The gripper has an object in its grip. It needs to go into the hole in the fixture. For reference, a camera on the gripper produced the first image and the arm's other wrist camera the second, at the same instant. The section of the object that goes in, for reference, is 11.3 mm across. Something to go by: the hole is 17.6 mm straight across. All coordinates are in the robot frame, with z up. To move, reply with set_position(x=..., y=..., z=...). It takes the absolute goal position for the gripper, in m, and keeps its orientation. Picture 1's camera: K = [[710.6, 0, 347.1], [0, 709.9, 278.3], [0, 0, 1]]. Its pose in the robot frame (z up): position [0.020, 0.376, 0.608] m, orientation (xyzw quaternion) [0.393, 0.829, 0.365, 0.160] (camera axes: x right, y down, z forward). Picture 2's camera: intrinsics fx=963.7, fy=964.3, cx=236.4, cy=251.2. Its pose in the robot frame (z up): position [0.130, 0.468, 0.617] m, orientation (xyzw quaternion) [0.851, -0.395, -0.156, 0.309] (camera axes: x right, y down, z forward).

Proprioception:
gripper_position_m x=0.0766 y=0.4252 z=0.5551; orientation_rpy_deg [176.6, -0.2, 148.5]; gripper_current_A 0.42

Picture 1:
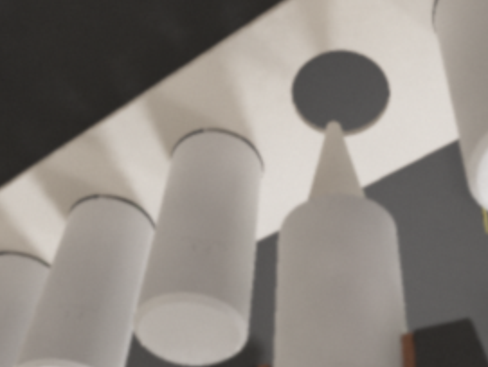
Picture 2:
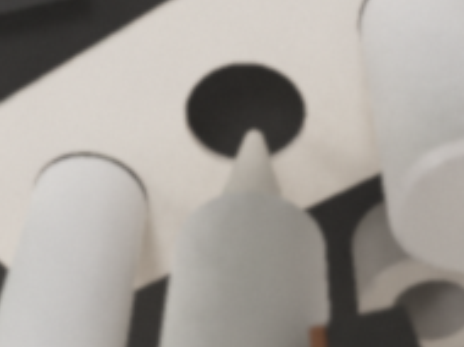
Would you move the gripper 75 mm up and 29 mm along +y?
set_position(x=0.0766, y=0.4542, z=0.6301)
